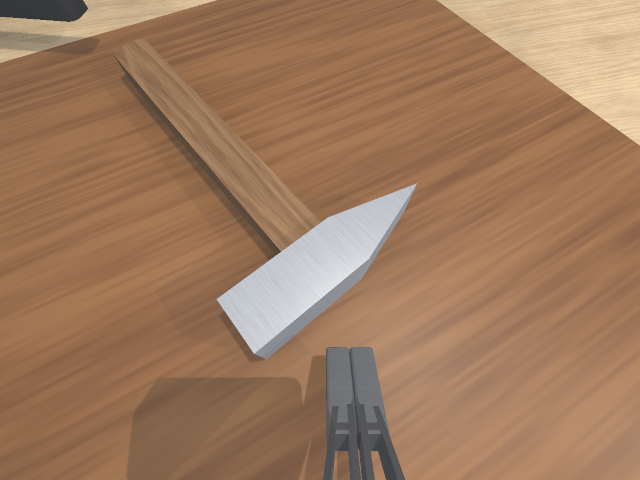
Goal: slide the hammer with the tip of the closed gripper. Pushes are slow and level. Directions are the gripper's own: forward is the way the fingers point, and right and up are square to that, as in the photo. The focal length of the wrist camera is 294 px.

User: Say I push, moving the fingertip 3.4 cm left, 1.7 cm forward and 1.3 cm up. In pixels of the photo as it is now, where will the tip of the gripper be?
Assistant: (265, 301)

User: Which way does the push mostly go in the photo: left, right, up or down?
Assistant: left

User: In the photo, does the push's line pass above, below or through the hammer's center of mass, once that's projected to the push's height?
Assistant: Below it

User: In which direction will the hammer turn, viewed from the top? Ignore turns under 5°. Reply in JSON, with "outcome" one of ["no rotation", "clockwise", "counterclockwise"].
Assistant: {"outcome": "clockwise"}

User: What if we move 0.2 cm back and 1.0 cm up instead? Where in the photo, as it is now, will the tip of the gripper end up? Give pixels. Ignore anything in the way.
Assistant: (350, 339)
